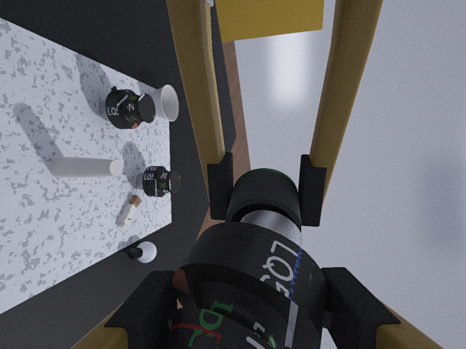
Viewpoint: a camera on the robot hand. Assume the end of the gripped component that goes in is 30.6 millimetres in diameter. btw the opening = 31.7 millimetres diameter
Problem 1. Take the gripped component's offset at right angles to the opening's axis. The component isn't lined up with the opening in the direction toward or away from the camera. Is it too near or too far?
Too near
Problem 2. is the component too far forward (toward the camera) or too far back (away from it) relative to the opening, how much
too far forward, 1.8 mm
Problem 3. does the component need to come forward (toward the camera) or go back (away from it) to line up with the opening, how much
back, 1.8 mm
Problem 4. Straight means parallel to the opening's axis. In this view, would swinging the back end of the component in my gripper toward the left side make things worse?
Yes
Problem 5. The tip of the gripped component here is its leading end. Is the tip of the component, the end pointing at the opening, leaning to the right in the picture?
Yes
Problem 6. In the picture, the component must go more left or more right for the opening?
More left
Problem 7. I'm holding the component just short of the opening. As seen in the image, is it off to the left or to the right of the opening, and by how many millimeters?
To the right, 4.1 mm
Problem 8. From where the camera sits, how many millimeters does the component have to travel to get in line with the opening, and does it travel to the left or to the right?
4.1 mm, to the left
